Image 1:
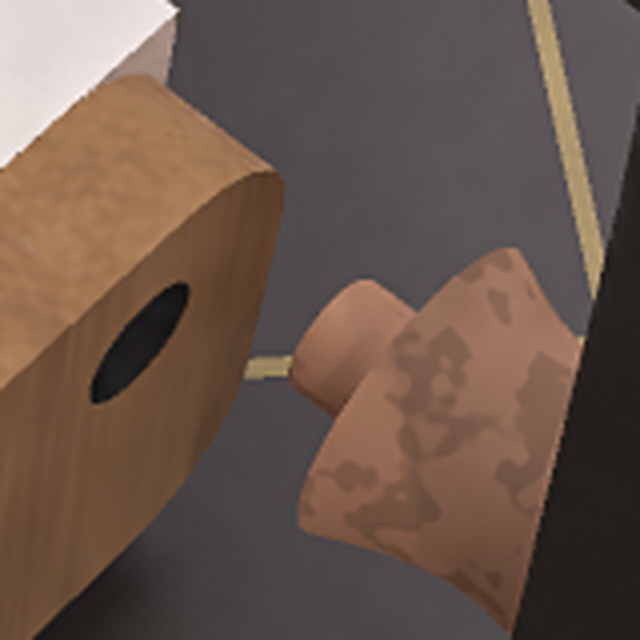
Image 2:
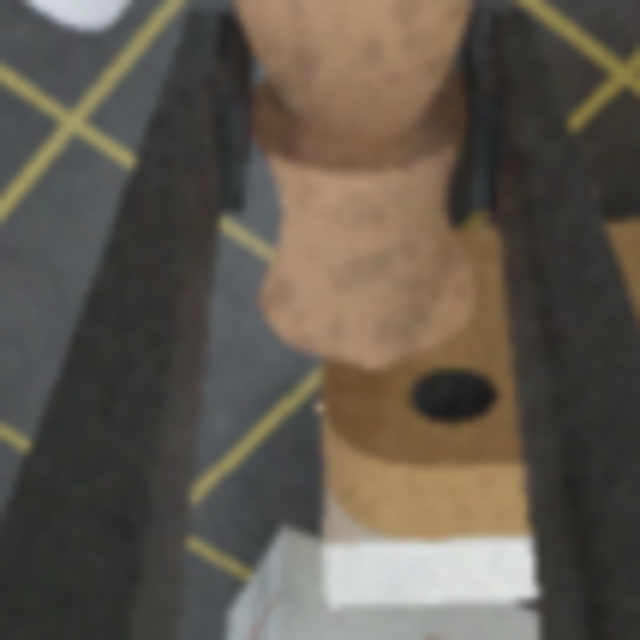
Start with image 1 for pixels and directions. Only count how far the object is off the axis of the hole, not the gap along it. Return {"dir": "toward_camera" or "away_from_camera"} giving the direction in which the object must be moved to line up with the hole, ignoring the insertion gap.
{"dir": "toward_camera"}
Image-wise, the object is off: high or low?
High
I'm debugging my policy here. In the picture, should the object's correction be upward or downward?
Downward
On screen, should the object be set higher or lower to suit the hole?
lower
